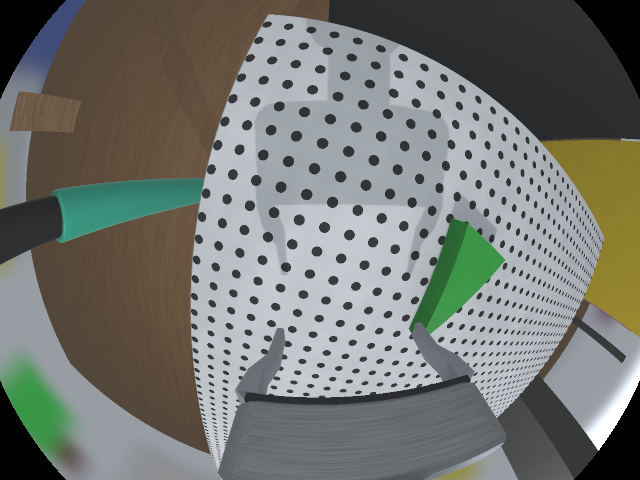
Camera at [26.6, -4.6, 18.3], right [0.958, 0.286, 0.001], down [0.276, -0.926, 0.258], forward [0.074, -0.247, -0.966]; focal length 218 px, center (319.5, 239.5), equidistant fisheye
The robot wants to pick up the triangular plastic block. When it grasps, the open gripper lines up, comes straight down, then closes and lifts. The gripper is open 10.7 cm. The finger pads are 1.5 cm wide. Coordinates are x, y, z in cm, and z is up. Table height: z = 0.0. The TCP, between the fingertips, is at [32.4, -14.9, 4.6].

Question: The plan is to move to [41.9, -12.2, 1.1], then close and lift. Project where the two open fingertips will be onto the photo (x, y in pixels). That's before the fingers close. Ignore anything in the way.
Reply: [393, 310] and [477, 299]

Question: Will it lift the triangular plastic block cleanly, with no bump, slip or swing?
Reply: Yes.

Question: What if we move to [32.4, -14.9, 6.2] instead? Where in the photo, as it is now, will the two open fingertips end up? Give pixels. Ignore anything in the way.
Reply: [281, 348] and [420, 341]

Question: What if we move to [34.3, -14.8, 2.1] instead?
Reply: [309, 321] and [420, 315]

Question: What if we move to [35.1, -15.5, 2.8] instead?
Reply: [315, 334] and [426, 326]
